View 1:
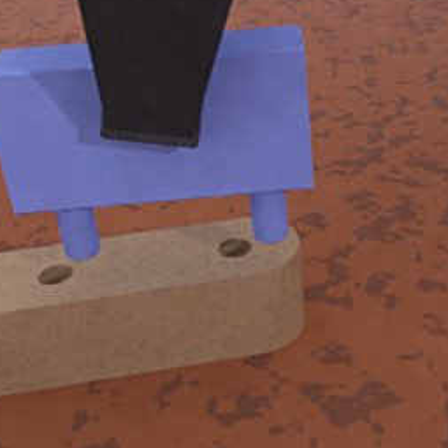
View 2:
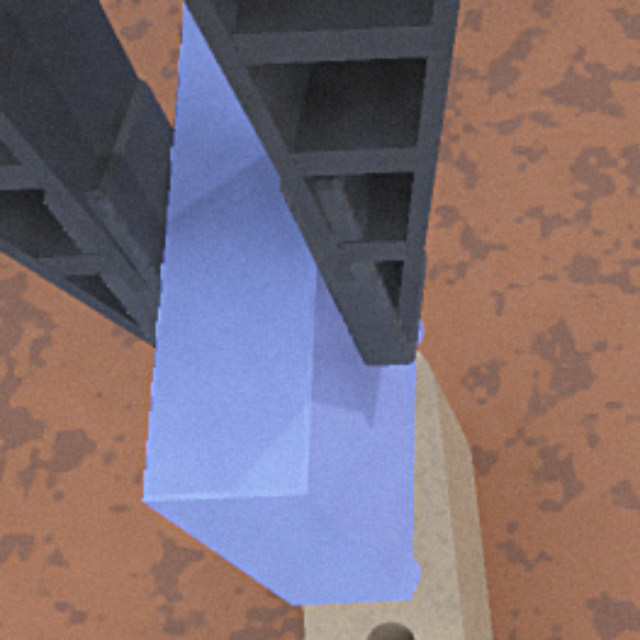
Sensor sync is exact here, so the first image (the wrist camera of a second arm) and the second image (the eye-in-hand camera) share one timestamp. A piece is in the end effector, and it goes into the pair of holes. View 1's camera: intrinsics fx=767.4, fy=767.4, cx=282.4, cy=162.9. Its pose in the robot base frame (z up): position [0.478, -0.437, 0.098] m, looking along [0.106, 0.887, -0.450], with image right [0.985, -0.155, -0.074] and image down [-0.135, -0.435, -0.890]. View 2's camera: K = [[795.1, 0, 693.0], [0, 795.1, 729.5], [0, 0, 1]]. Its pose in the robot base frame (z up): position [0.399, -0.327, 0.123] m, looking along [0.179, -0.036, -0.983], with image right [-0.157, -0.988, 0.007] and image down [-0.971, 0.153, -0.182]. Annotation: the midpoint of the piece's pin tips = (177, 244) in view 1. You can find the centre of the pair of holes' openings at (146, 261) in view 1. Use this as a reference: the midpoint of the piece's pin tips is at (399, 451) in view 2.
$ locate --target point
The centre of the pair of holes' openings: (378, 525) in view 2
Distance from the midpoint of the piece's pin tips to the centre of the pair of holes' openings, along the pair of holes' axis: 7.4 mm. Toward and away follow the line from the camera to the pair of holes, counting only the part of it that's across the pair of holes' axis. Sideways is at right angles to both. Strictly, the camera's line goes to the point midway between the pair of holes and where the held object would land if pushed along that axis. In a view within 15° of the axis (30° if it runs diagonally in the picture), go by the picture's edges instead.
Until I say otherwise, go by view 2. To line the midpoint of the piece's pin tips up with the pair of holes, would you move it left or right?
Left
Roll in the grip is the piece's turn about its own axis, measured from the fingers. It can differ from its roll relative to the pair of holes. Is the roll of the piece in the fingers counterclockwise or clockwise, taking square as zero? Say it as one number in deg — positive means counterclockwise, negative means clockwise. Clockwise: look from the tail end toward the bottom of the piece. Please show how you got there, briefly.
Across its bottom, its midline runs from (375, 452) to (422, 450)
Square in the fingers, that would run from (375, 452) to (422, 450)
So it's rolled about 0°
So: 0
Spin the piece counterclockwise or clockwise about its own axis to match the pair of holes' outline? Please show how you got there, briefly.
Across its bottom, its midline runs from (375, 452) to (422, 450)
Matched to the pair of holes, that would run from (375, 454) to (422, 448)
So it's rolled about 6° clockwise
So: Counterclockwise
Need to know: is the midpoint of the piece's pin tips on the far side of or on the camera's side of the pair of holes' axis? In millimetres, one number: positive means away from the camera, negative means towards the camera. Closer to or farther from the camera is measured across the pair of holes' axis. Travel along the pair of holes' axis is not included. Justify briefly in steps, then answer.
View 2: bottom at (399, 451), pair of holes at (378, 525)
View 1: bottom at (177, 244), pair of holes at (146, 261)
Let g be the gap along the axis, d the offset away from view 2's camera, and s the offset to the right in view 2
s ≈ 9.6 mm
In view 2 it looks 6.5 mm out along the axis: 0.53 g + 0.85 d - 0.05 s = 6.5
In view 1 it looks 2.3 mm out along the axis: 0.84 g + 0.21 d - 0.49 s = 2.3
Solving: g = 7.4 mm, d = 3.6 mm
So: 3.6
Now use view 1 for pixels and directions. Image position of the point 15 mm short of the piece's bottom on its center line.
(167, 183)
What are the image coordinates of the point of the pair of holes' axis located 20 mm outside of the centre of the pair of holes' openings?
(132, 184)
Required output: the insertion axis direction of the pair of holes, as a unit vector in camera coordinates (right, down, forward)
[0.07, 0.89, 0.45]
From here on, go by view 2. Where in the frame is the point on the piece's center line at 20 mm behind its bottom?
(344, 370)
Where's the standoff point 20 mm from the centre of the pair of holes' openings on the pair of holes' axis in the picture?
(323, 462)
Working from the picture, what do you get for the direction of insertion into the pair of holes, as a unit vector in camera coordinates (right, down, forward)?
[-0.01, 0.18, 0.98]
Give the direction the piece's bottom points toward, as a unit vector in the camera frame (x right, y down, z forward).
[-0.01, 0.18, 0.98]
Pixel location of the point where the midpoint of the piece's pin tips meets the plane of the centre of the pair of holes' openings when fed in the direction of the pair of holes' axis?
(415, 475)
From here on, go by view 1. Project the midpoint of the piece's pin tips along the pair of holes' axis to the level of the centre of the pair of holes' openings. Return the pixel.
(182, 272)
